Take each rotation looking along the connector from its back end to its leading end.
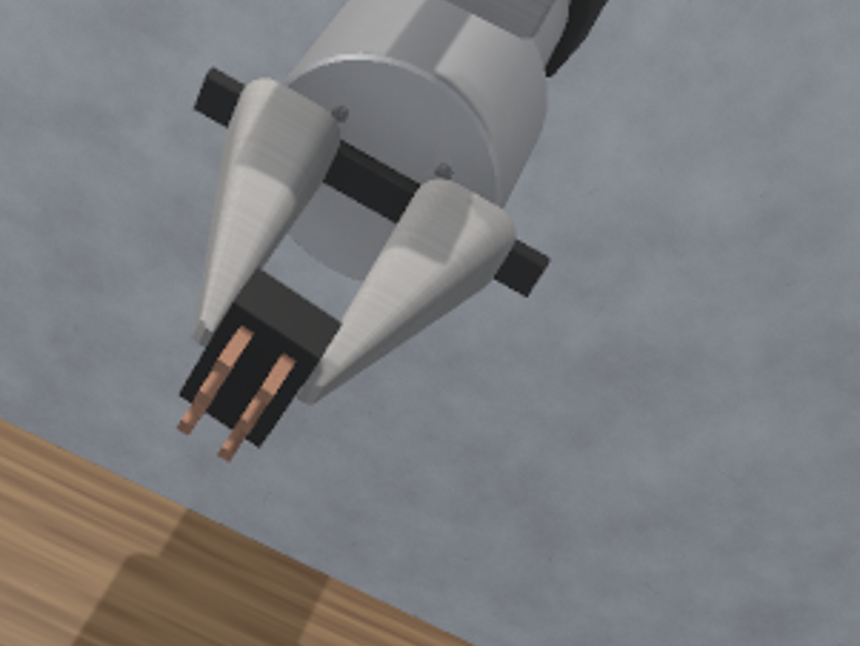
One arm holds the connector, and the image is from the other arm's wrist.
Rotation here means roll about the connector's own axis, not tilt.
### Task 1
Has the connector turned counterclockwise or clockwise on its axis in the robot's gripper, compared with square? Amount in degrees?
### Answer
4.7° counterclockwise
